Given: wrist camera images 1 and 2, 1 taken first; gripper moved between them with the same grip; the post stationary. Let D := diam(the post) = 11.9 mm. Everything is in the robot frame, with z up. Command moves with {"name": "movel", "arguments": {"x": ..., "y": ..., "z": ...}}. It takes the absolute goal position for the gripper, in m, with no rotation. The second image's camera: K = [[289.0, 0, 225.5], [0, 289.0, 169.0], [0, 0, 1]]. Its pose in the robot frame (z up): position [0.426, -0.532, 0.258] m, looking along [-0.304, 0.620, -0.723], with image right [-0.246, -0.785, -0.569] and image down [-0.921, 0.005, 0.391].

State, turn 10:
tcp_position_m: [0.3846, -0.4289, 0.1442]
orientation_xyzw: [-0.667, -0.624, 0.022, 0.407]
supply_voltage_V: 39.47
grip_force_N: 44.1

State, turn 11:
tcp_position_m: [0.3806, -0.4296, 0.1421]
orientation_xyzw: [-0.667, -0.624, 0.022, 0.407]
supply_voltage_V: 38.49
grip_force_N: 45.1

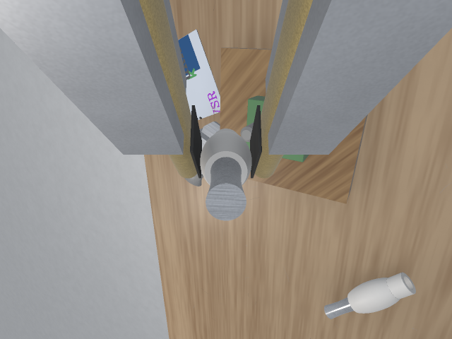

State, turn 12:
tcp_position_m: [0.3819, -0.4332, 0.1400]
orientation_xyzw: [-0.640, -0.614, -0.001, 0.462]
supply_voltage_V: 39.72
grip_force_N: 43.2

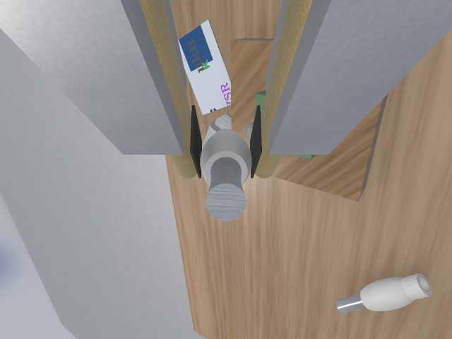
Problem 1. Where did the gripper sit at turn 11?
[0.3806, -0.4296, 0.1421]

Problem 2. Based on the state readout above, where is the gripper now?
[0.3819, -0.4332, 0.1400]
